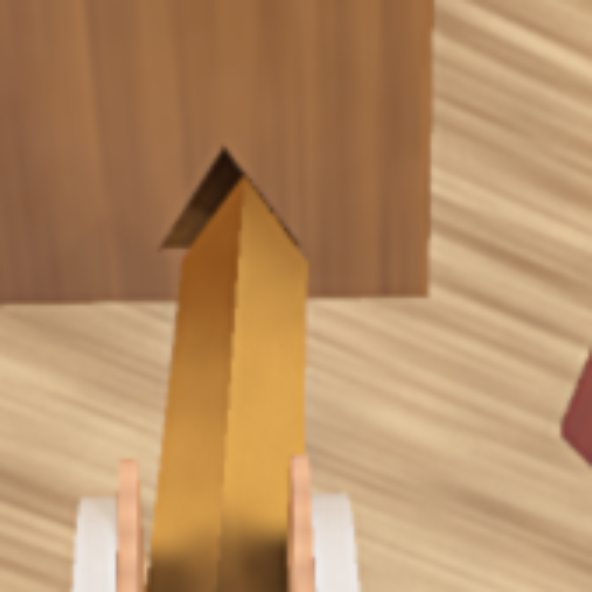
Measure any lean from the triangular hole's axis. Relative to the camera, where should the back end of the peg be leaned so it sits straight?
Toward the camera
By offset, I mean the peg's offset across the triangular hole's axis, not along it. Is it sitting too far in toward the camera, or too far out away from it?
Too far in toward the camera
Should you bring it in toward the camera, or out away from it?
Out away from it
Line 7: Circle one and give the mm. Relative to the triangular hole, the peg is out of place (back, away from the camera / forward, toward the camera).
Forward, toward the camera, 5.4 mm
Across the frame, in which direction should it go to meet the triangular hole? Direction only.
left
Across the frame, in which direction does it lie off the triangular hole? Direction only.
right
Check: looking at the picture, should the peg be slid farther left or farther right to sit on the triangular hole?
Farther left
